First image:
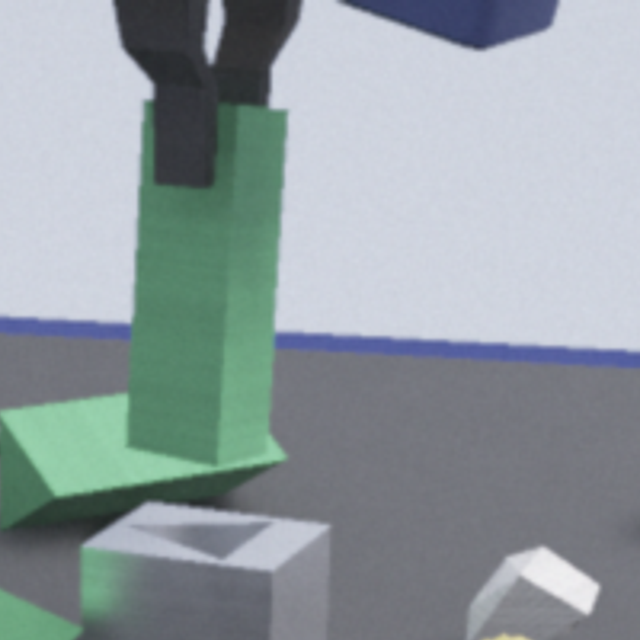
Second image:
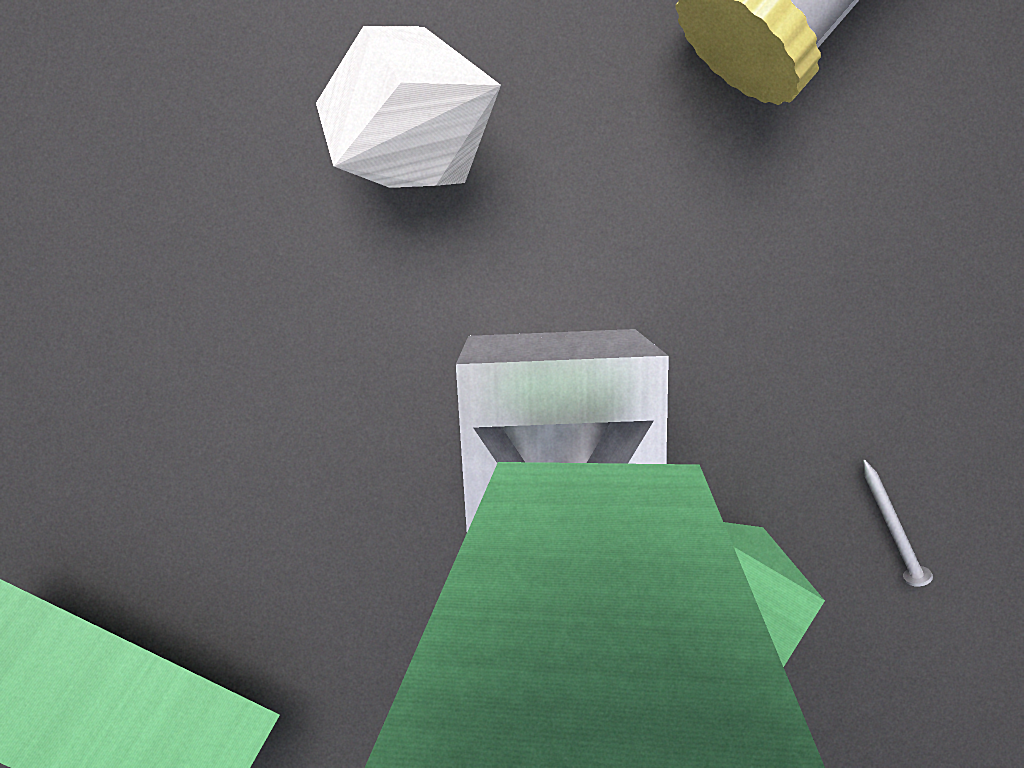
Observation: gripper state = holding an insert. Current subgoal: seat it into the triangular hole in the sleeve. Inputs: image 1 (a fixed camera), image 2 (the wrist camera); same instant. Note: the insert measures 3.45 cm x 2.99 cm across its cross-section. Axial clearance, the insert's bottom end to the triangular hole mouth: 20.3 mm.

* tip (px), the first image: [203, 456]
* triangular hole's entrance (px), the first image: [208, 535]
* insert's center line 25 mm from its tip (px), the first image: [209, 349]
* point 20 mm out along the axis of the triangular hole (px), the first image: [209, 454]
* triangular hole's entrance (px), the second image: [564, 472]
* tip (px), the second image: [596, 515]
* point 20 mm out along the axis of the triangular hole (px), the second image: [573, 516]
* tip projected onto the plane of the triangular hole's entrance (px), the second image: [583, 472]
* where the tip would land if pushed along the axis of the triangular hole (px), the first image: [202, 539]
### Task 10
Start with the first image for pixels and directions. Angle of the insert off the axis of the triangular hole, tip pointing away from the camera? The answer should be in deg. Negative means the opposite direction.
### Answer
-7
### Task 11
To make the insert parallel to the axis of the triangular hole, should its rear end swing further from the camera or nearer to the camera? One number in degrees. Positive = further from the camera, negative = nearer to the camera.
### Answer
-7
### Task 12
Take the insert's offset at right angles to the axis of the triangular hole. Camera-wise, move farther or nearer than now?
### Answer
Farther
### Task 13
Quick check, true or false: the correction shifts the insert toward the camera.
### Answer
False
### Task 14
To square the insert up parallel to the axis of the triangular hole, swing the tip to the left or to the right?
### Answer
right
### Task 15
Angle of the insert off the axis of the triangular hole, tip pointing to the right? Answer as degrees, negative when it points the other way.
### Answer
-3
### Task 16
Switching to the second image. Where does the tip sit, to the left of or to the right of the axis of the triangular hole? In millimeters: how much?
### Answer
4.0 mm right
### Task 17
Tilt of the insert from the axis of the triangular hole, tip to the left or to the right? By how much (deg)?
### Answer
8° right
